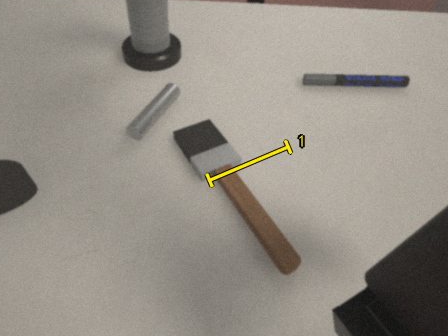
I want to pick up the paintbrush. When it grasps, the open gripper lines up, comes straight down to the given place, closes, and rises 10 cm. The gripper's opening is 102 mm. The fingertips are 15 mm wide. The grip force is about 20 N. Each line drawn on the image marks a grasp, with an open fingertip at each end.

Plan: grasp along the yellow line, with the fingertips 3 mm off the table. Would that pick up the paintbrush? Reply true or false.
false
